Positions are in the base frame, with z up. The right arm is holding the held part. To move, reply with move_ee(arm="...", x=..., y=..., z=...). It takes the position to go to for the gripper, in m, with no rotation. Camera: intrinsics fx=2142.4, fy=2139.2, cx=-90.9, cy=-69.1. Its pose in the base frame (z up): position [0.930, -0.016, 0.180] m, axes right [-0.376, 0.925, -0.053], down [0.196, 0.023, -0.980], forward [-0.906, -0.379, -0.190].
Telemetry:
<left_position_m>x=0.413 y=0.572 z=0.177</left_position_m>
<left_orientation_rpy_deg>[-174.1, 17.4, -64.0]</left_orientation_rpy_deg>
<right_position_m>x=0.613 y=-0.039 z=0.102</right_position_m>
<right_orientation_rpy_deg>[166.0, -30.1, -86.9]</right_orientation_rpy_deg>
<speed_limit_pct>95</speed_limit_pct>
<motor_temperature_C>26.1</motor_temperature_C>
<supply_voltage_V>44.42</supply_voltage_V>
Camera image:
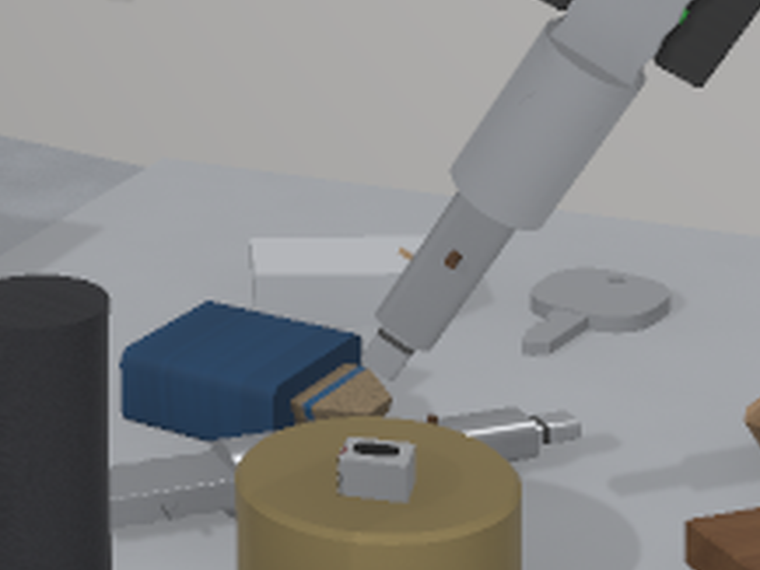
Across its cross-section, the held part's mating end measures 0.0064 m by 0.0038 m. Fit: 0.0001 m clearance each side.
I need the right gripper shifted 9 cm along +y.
move_ee(arm="right", x=0.613, y=0.051, z=0.102)
